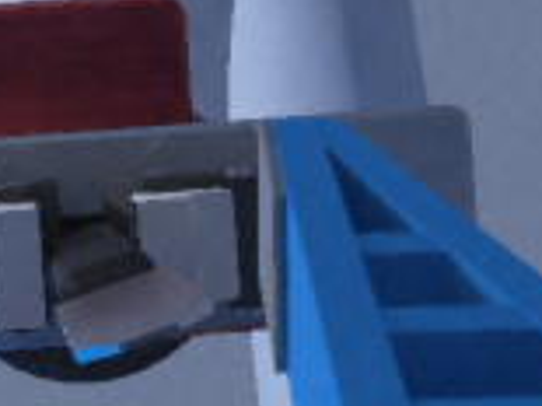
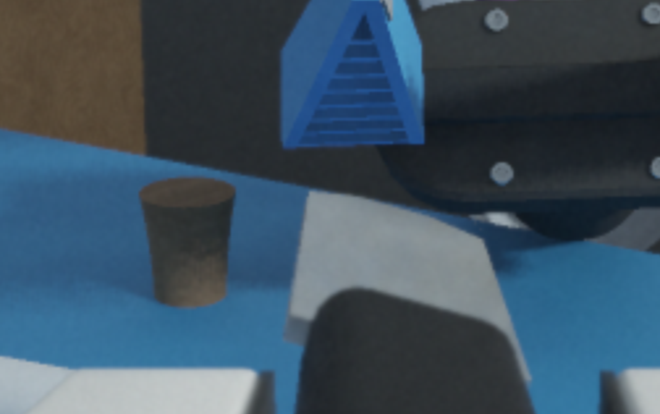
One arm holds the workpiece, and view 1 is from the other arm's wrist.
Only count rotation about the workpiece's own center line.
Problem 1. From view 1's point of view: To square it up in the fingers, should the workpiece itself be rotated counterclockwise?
No
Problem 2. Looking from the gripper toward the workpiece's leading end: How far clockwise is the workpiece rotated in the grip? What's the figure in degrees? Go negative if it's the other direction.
16
